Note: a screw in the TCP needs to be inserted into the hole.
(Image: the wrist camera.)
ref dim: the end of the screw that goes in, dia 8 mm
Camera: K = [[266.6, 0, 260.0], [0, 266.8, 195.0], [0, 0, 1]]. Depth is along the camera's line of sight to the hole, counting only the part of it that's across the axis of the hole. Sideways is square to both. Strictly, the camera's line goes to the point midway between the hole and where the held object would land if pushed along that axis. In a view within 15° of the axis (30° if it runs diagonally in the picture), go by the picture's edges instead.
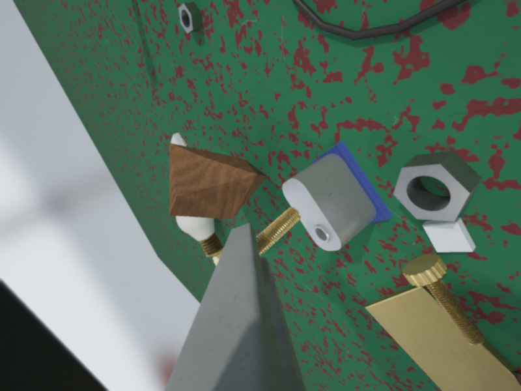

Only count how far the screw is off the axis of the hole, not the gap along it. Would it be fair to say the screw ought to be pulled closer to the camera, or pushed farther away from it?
pushed

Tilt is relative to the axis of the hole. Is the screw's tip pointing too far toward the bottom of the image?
No

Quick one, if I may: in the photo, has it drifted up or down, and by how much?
Up, 16.8 mm
